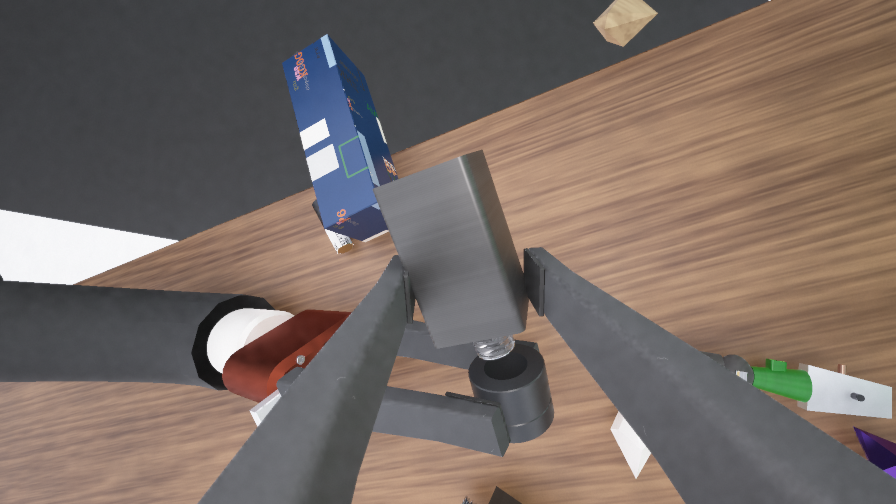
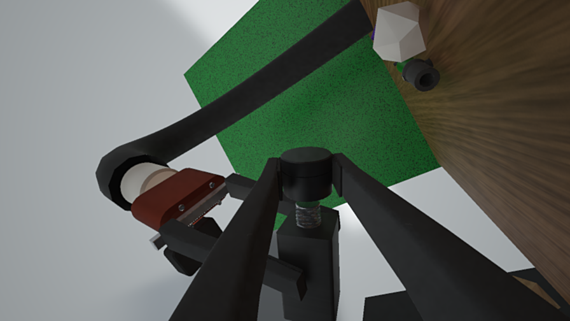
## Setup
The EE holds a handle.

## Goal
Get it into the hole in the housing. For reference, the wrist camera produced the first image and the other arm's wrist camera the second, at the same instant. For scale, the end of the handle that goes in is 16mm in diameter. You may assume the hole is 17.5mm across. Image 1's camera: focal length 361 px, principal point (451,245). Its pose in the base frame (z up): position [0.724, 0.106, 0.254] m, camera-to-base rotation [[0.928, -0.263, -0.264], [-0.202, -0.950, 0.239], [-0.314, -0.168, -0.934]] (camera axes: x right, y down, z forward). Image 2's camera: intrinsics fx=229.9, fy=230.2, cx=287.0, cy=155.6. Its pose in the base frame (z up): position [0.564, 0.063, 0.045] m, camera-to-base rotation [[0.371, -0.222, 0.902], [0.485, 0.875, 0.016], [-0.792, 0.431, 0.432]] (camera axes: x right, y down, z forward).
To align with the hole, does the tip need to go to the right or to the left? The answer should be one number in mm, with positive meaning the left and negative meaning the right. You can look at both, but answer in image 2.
-0.5
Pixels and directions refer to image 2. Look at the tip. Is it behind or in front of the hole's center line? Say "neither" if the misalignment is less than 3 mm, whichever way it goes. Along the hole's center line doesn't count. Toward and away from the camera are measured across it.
neither
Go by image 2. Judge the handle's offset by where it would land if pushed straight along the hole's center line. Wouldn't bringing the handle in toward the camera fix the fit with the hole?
No
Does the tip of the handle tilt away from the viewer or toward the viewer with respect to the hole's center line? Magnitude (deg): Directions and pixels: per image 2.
away, 7 deg
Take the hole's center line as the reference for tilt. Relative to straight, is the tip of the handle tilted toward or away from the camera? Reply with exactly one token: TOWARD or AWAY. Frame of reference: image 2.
AWAY
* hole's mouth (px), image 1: (505,365)
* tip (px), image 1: (496,348)
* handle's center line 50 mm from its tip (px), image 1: (453,230)
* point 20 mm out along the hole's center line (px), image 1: (495,321)
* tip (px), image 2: (307,202)
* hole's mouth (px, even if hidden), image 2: (307,190)
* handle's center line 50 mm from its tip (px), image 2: (311,272)
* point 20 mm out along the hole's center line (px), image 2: (309,217)
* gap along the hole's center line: 7.7 mm
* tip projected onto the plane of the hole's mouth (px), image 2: (307,191)
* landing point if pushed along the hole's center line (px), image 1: (500,365)
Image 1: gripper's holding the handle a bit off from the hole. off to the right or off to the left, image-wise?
to the left
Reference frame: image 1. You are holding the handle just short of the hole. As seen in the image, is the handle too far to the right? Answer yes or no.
No
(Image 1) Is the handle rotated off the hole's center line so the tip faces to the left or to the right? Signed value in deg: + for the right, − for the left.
6
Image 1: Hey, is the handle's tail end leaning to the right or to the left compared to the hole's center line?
left
